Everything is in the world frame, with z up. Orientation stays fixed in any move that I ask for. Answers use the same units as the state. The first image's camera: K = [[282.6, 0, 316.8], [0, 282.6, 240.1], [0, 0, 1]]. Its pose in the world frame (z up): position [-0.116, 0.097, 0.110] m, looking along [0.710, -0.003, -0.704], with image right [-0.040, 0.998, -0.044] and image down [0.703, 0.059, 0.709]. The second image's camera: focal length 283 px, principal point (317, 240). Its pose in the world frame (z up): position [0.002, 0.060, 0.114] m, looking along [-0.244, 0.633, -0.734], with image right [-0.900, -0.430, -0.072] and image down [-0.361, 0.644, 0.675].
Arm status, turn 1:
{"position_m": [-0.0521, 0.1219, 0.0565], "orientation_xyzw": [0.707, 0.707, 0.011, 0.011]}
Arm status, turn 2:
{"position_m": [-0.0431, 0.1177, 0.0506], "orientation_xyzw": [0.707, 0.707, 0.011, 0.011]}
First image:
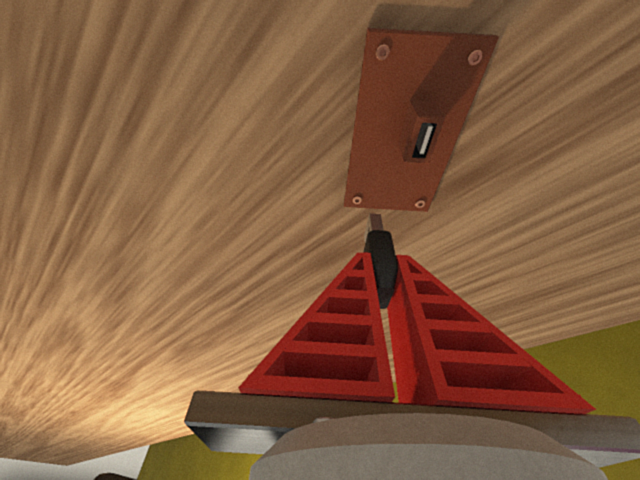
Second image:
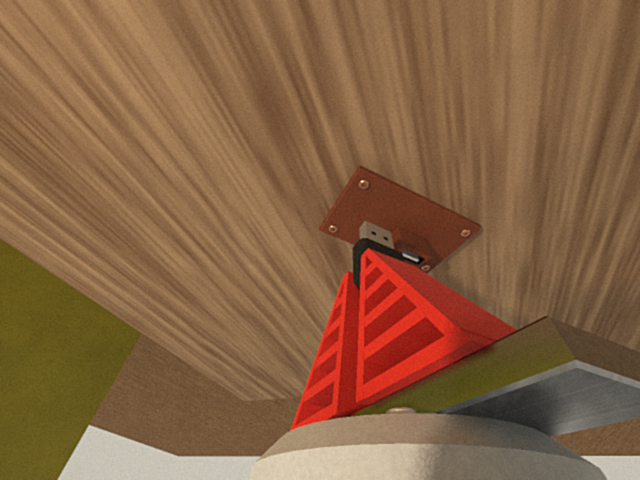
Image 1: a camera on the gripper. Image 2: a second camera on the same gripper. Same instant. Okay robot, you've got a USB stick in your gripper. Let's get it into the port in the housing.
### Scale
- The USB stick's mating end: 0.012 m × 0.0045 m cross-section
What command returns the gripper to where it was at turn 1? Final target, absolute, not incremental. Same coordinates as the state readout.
[-0.0521, 0.1219, 0.0565]
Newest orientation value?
[0.707, 0.707, 0.011, 0.011]
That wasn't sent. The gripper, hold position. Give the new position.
[-0.0431, 0.1177, 0.0506]
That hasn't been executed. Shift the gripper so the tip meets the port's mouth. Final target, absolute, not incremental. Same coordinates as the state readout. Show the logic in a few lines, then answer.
Now at [-0.0431, 0.1177, 0.0506]
Move by [-0.0297, 0.0131, -0.0104]
x: -0.0431 - 0.0297 = -0.0728
y: 0.1177 + 0.0131 = 0.1308
z: 0.0506 - 0.0104 = 0.0402
So: [-0.0728, 0.1308, 0.0402]
